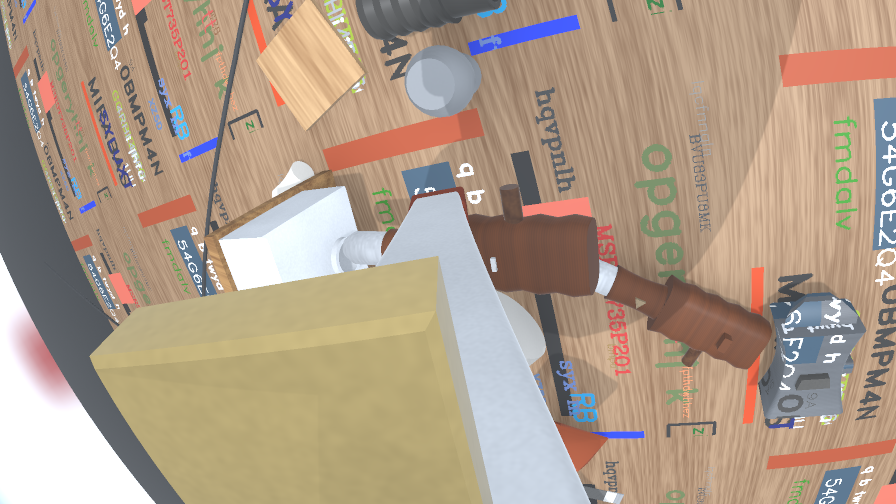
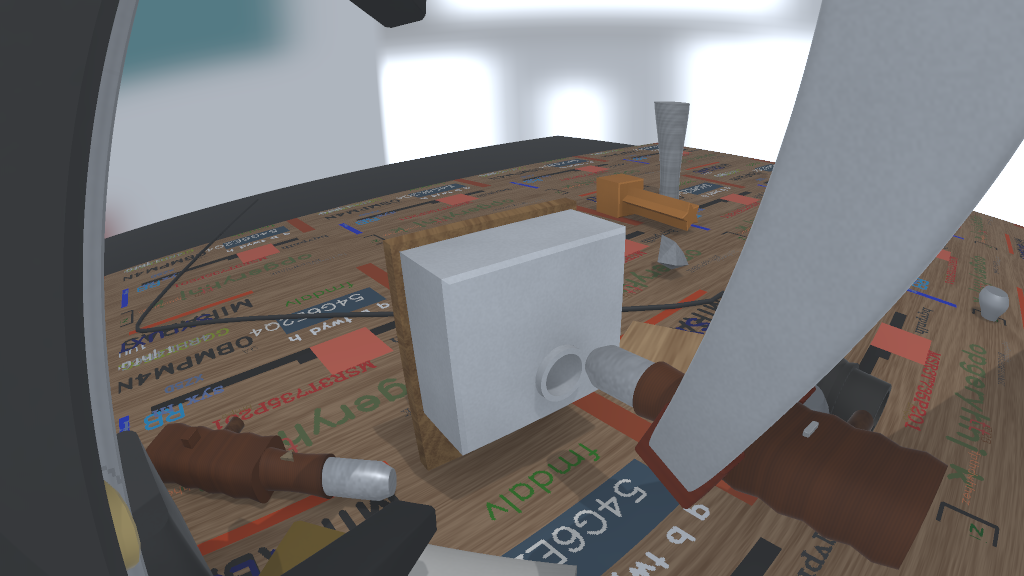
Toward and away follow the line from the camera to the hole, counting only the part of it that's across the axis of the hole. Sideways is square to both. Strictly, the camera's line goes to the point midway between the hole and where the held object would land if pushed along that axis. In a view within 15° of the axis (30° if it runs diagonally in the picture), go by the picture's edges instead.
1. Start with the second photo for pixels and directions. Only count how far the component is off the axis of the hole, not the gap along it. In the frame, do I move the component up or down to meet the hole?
down
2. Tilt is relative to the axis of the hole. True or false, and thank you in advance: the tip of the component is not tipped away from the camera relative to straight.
False
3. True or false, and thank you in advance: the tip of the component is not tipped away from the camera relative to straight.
False
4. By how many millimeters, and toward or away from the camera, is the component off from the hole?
1.4 mm away from the camera.
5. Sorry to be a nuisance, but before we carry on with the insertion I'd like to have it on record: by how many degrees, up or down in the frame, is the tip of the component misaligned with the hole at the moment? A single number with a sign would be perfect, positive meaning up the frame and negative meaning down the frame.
-3.6°
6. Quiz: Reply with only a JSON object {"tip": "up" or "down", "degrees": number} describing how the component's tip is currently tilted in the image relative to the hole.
{"tip": "down", "degrees": 3.6}
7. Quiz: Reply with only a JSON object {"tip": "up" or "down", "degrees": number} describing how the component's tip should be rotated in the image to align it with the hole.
{"tip": "up", "degrees": 3.6}
